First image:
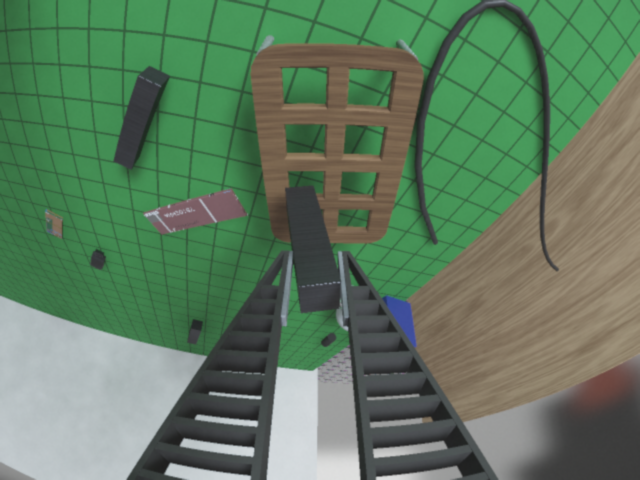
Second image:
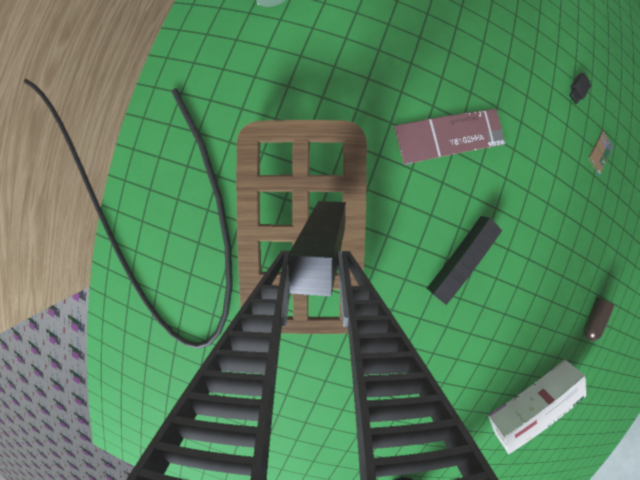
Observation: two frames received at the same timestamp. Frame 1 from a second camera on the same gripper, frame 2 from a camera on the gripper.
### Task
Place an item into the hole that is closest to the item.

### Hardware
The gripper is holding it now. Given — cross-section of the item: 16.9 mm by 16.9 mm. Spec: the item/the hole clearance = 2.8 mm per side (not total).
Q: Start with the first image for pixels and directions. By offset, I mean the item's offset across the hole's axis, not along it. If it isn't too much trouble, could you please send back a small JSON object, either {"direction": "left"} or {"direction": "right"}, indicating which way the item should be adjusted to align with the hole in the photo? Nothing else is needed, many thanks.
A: {"direction": "right"}
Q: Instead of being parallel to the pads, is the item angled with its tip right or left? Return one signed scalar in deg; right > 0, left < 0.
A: -8.7
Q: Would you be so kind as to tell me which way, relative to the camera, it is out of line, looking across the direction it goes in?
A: Toward the camera
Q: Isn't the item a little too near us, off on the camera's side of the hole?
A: Yes
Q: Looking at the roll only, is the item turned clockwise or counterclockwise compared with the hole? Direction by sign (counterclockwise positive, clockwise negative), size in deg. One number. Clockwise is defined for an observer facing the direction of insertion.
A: 0.0
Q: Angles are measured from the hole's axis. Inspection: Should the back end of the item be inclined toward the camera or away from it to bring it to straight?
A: The back end should be inclined 13.5° away from the camera.
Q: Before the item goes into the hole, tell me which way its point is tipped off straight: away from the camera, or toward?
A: Away
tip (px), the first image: (299, 198)
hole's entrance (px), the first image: (305, 185)
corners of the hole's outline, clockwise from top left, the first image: (287, 172), (323, 172), (323, 198), (289, 198)
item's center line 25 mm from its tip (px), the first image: (304, 222)
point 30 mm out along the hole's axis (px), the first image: (304, 220)
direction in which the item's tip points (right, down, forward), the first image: [-0.15, -0.63, 0.76]
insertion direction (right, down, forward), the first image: [0.01, -0.79, 0.61]
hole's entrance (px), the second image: (326, 208)
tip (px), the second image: (331, 214)
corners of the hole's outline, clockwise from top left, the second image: (309, 191), (343, 192), (342, 225), (308, 225)
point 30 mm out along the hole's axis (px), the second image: (327, 212)
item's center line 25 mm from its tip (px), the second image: (326, 228)
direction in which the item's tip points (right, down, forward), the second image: [0.15, -0.39, 0.91]
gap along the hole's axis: 1.47 cm
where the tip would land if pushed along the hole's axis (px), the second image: (330, 212)
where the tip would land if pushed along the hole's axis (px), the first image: (300, 182)
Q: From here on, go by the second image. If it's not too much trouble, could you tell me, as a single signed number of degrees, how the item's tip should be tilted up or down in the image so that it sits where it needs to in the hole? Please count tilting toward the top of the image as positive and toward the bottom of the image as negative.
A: -12.7°
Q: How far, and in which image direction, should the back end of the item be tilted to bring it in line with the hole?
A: 8.8° to the right
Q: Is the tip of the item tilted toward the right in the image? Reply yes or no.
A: yes
